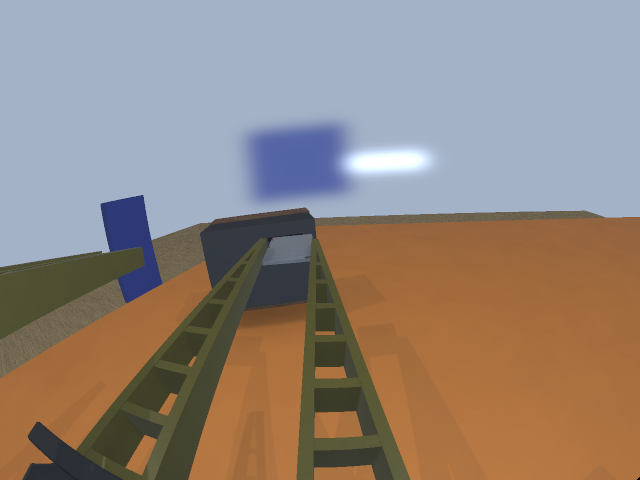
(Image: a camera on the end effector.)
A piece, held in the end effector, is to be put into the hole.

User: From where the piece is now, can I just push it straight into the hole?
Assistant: No. Swing the piece's back end 10° right and 8° toward the top of the picture, pivoting on its leading end. Shift the piece 0.0029 m left and 0.0071 m toward the bottom of the picture. Then guide it straight in.

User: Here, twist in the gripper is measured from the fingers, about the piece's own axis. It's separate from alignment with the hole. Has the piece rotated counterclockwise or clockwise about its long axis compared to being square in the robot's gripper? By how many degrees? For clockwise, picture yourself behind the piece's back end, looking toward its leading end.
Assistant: Counterclockwise, 6°
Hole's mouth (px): [285, 237]
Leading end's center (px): [292, 237]
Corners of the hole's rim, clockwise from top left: [267, 237], [302, 233], [303, 237], [268, 242]
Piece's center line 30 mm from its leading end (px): [286, 259]
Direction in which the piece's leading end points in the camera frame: [0.00, -0.33, 0.94]
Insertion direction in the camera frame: [-0.17, -0.19, 0.97]
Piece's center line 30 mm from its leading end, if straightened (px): [296, 251]
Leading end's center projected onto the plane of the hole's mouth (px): [289, 227]
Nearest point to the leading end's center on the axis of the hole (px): [287, 248]
